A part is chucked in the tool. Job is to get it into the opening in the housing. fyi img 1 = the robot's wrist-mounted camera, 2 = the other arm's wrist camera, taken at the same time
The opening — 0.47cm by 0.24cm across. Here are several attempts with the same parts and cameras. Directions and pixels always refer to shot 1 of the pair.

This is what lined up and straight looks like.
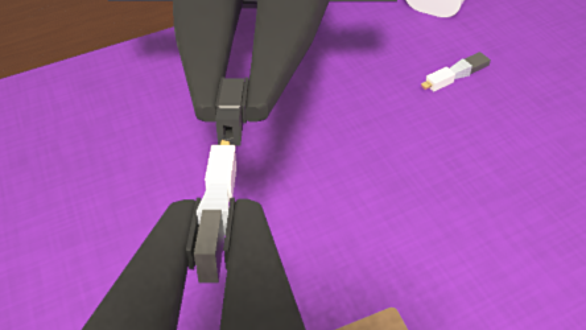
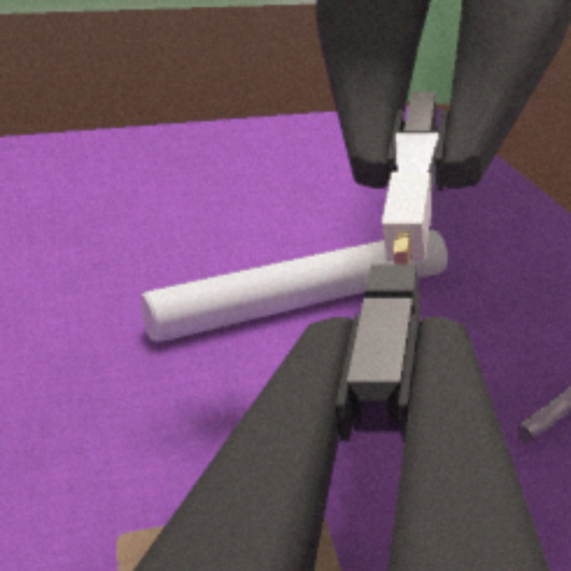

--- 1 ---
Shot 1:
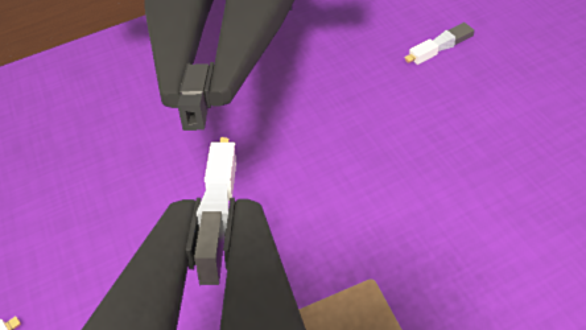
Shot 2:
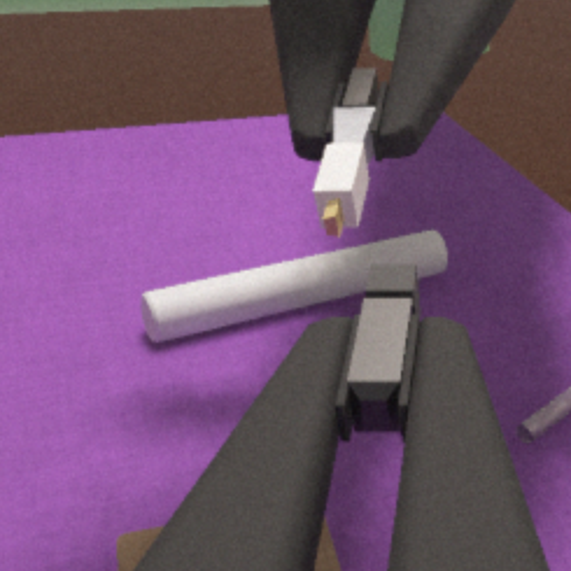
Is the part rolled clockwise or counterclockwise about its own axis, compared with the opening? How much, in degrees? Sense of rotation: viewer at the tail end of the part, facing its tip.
Clockwise, 3°
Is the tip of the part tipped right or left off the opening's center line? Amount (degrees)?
0°
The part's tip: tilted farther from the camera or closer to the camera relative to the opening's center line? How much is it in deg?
0°
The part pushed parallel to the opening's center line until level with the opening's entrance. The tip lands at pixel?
[229, 113]

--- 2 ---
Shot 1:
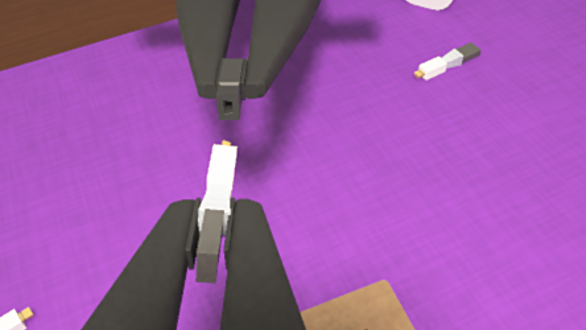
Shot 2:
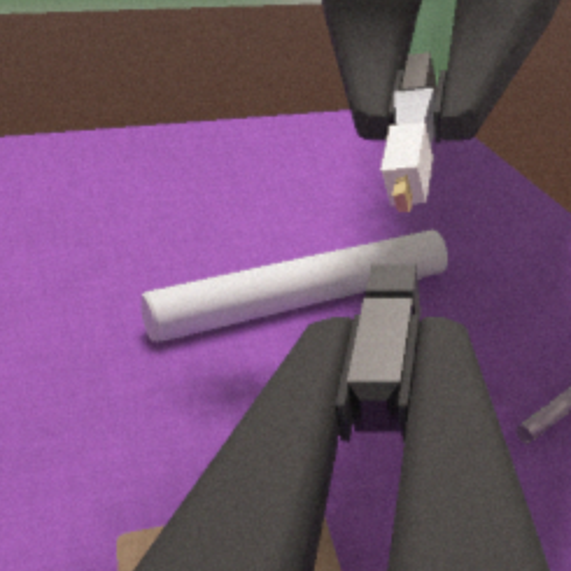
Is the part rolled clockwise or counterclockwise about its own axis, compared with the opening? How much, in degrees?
Clockwise, 8°
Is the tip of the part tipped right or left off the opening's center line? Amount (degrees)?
0°
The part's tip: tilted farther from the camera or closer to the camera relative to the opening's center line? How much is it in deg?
0°
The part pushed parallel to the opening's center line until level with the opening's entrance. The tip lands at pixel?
[232, 106]
